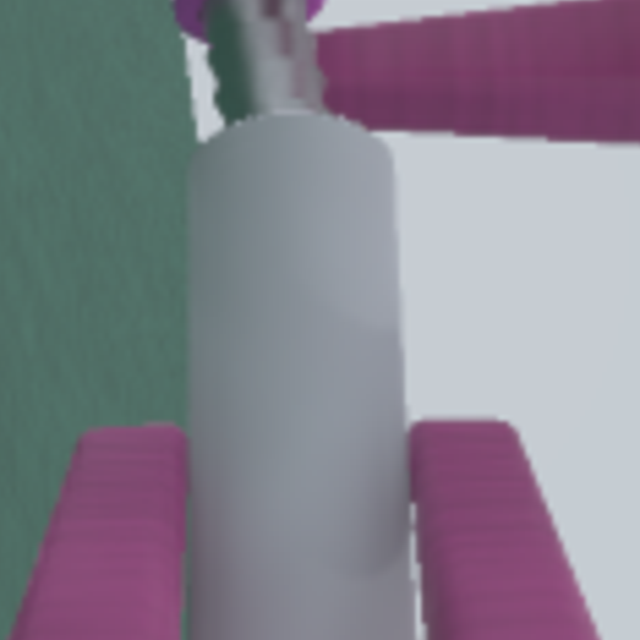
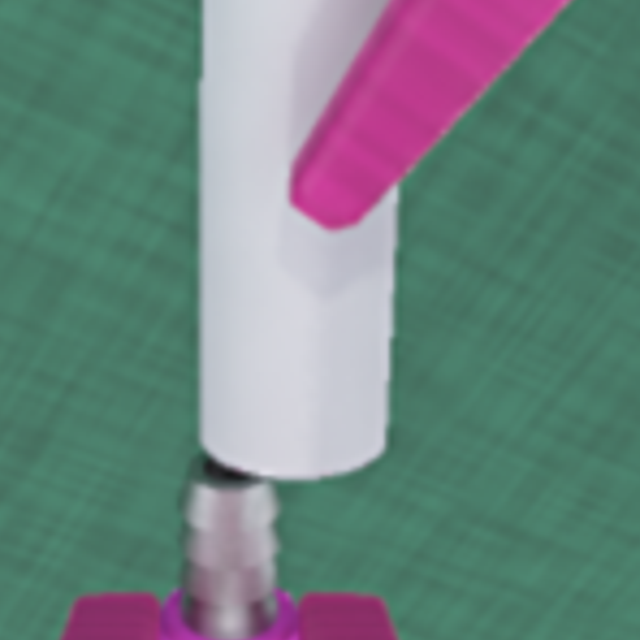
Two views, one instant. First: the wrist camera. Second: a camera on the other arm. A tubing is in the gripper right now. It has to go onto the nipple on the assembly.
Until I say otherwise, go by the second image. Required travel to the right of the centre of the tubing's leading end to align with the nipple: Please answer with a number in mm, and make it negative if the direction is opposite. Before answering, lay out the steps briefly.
Leading end at x=292, y=440, nipple at x=229, y=468
Gap along the axis ≈ 2.4 mm
Pushed straight on, it lands at x=292, y=468
Its miss has a component of 63.1 px to the right
Scale that way ≈ 13.92 px/mm
Offset = 63.1 / 13.92 = 4.5 mm
So: -4.5

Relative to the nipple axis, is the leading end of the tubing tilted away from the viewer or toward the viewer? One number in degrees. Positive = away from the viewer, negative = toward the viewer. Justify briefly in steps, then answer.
If it were straight, the tubing would be seen about 57° from end-on
It's seen about 66° from end-on
Its back end leans 66 - 57 = 9° away from the viewer, so its leading end points toward the viewer
So: -9
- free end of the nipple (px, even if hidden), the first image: x=285, y=170
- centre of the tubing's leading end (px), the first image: x=291, y=165
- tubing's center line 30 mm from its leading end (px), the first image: x=301, y=611
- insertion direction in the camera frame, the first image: [-0.17, -0.86, 0.48]
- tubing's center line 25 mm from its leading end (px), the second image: x=302, y=92
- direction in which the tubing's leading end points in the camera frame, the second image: [-0.01, 0.91, 0.42]
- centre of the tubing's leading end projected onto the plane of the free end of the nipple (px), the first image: x=285, y=133

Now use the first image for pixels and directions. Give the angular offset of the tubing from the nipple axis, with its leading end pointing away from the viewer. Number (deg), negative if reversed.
+1
